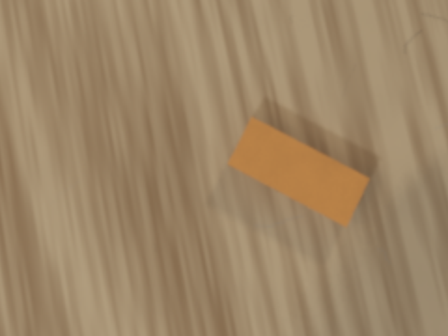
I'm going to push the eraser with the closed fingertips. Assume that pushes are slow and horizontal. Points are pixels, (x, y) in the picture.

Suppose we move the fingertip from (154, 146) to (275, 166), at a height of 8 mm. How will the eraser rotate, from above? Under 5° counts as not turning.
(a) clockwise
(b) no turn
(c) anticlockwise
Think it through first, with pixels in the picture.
In the picture, it goes mostly right.
The center of mass is at (297, 171).
The push's line passes through the center of mass.
Pushing right, through the center of mass, slides it with almost no turn.
Answer: b
